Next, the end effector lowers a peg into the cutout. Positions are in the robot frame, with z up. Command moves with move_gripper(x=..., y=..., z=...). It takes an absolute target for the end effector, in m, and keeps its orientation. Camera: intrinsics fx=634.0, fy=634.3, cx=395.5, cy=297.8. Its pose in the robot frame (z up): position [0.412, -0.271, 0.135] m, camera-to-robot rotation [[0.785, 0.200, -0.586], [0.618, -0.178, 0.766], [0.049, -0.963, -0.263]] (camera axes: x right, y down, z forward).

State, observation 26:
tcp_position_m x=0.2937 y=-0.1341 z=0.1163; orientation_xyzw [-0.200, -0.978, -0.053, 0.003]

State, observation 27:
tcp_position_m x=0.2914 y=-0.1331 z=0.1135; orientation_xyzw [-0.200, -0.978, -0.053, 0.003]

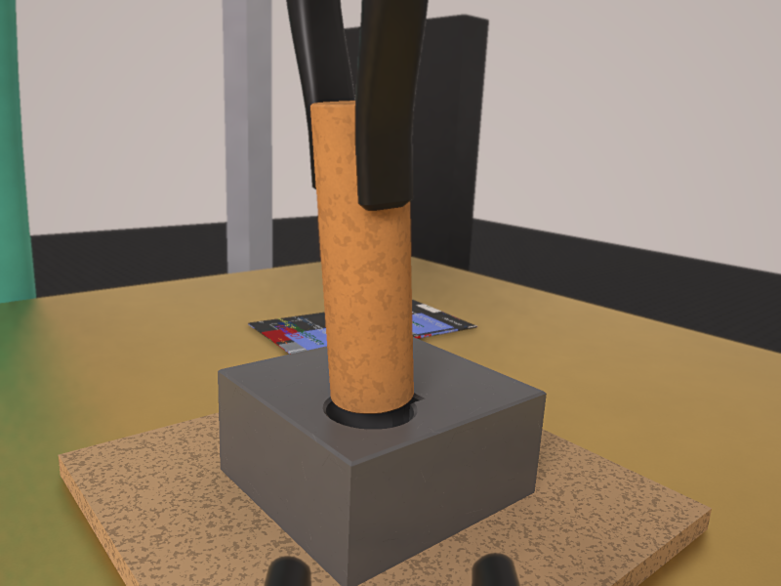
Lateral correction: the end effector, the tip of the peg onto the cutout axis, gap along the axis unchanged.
move_gripper(x=0.2938, y=-0.1367, z=0.1135)

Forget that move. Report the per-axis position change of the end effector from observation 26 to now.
x=-0.0023 y=0.0010 z=-0.0028
